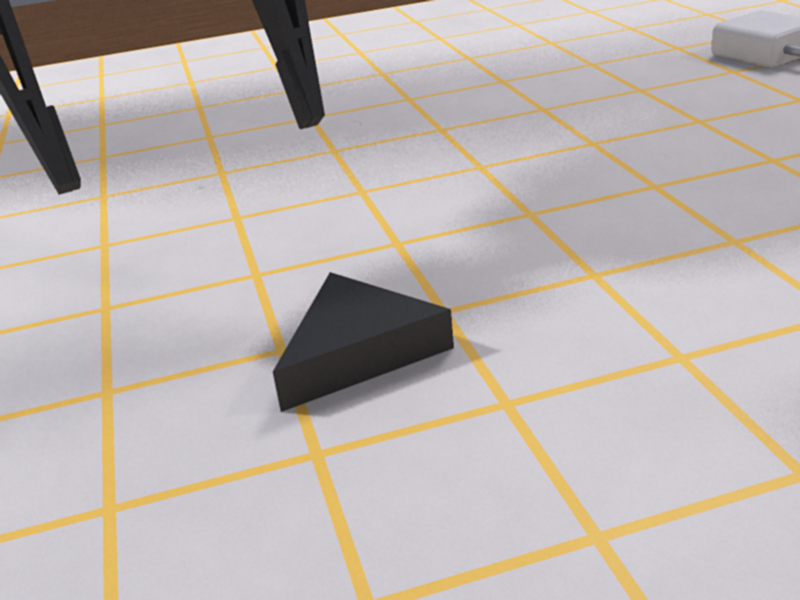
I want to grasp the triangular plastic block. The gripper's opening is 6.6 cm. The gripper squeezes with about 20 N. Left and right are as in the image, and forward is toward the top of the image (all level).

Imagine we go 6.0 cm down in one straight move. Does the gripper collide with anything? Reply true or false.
true
